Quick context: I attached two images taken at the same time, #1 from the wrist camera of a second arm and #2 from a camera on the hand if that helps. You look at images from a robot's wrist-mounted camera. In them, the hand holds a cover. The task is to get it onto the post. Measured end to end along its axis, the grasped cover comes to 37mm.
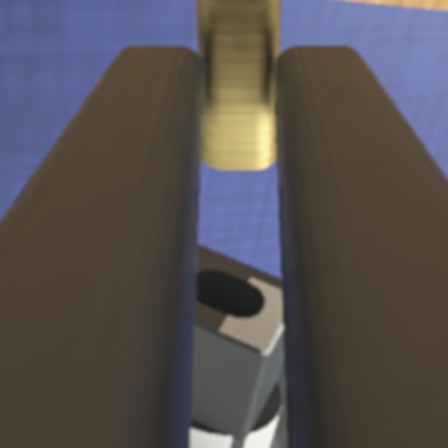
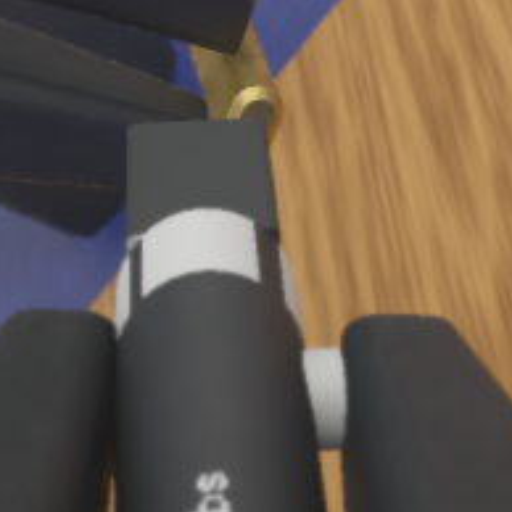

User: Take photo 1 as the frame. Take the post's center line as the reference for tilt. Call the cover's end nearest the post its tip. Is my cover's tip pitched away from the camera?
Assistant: Yes.
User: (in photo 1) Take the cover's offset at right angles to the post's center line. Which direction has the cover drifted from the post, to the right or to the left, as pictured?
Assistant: It has drifted to the left.
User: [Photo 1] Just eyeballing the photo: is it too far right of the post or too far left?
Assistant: It's too far left.
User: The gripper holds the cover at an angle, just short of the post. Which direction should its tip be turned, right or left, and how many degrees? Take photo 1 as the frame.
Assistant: Left, 9 degrees
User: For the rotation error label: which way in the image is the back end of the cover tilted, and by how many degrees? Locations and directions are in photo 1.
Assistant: Left, 9°
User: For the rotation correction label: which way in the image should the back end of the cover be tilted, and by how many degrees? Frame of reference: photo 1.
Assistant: Right, 9°
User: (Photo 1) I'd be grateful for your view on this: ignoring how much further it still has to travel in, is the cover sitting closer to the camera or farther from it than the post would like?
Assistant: closer
